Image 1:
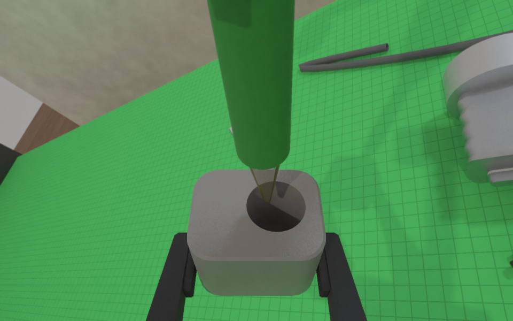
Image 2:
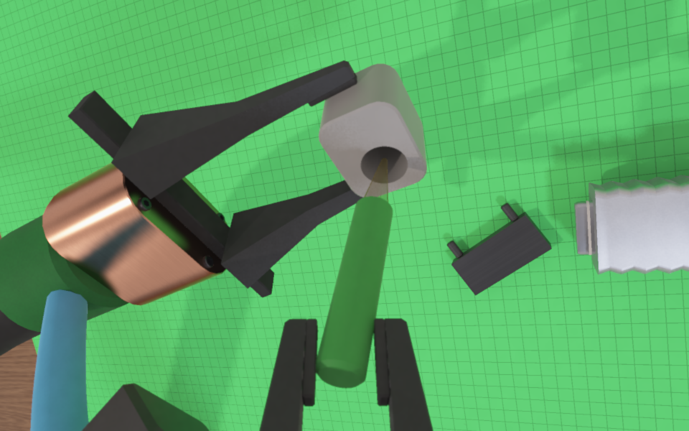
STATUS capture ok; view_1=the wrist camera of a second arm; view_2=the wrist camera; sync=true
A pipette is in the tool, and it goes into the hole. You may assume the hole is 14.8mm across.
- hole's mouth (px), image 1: [275, 205]
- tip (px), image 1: [267, 200]
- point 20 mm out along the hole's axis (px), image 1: [280, 152]
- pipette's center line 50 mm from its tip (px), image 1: [253, 25]
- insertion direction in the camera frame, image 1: [0.00, 0.64, 0.77]
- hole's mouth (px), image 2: [384, 165]
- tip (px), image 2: [384, 159]
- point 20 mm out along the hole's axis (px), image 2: [384, 209]
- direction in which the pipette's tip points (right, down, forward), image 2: [0.19, -0.68, 0.70]
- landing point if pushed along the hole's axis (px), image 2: [384, 159]
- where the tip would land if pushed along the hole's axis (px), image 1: [267, 201]
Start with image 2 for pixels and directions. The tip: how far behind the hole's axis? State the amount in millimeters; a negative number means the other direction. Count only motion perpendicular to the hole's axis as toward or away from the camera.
-2.4
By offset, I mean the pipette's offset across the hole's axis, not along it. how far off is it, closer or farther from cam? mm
closer, 2.4 mm
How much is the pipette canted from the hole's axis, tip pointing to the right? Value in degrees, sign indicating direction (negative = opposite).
7
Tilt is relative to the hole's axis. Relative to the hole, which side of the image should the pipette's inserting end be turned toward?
Left
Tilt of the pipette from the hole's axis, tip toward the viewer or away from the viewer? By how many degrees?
away, 1°
